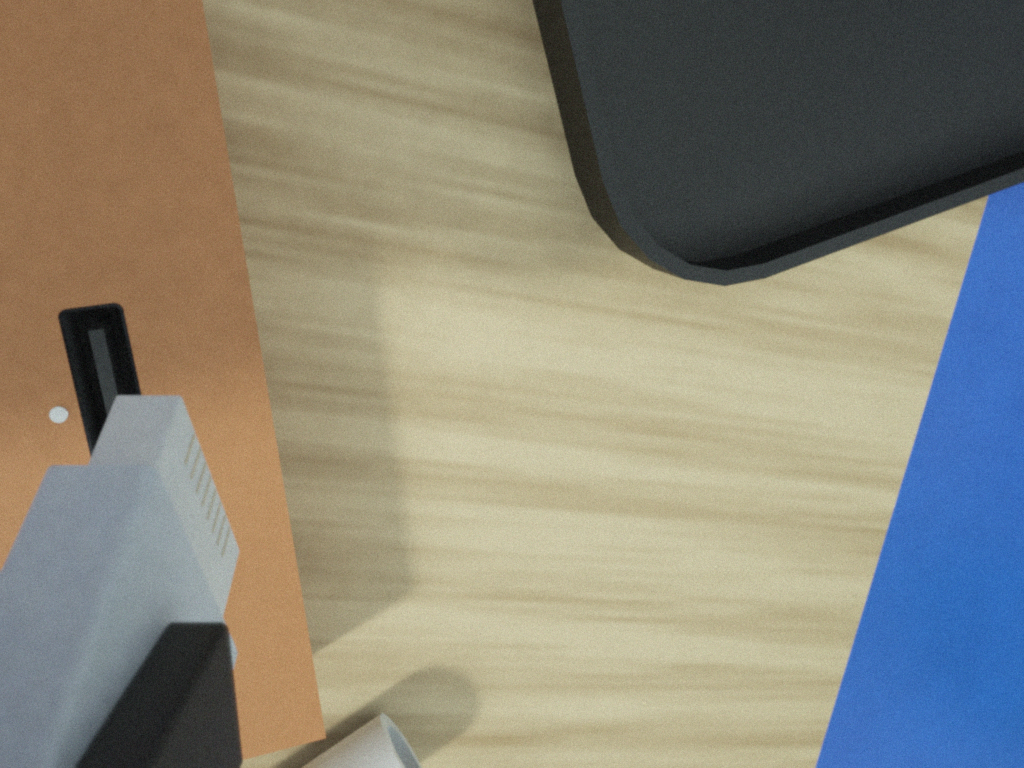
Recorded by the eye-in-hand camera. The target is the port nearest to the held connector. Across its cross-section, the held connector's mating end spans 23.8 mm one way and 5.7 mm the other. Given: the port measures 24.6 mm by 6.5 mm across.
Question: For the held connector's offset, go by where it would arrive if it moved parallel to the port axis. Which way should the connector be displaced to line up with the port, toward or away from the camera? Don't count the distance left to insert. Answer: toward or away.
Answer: away
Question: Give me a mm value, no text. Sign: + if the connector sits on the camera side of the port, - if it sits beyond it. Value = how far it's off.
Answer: 3.5
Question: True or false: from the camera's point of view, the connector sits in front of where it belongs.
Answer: True
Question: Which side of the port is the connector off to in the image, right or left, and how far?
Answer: Right, 8.7 mm
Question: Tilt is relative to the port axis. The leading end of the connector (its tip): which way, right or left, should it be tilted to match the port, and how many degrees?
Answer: Left, 7°
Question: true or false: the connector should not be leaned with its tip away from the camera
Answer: false
